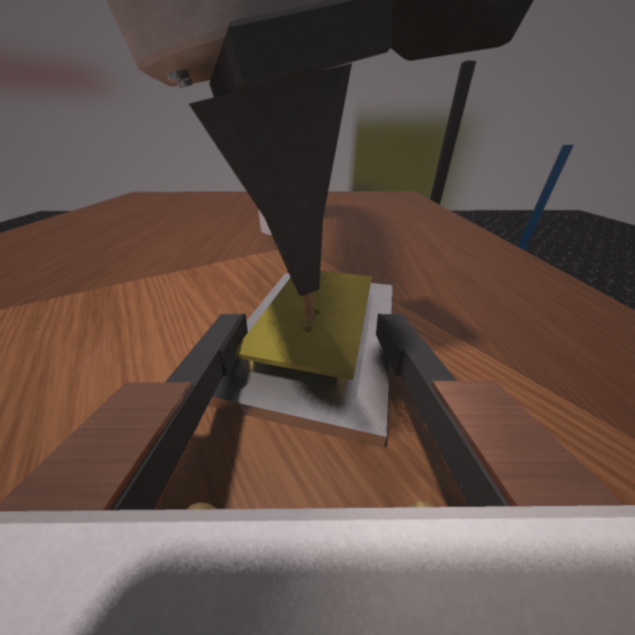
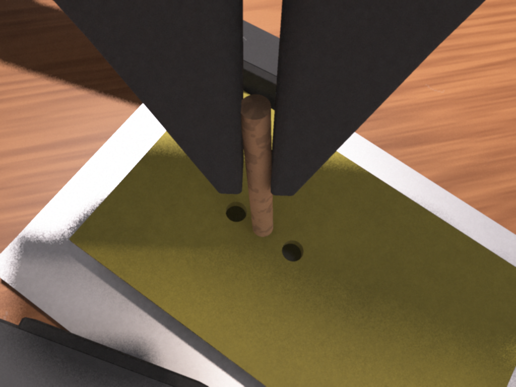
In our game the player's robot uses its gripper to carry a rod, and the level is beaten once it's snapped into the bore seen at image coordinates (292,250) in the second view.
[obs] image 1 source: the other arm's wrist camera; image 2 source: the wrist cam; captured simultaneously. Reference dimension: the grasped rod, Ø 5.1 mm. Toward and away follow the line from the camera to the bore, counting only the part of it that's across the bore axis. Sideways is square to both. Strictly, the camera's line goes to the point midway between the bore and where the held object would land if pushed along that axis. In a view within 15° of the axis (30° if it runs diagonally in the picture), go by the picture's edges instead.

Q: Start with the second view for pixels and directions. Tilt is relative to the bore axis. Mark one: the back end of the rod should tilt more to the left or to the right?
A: right
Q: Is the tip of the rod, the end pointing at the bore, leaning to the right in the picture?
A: Yes
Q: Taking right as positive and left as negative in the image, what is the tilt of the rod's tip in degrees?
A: 9°
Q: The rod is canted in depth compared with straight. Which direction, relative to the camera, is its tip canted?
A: Toward the camera
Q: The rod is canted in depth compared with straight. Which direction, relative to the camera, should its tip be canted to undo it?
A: Away from the camera
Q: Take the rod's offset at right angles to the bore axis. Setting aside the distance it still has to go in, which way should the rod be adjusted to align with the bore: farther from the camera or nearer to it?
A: Nearer
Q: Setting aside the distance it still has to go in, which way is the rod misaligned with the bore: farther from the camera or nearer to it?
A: Farther
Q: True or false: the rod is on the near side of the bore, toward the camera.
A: False
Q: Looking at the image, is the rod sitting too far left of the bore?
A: Yes
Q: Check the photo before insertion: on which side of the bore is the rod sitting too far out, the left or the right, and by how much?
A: The left, 9 mm
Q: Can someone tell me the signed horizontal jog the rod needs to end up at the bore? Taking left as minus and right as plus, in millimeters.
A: +9 mm
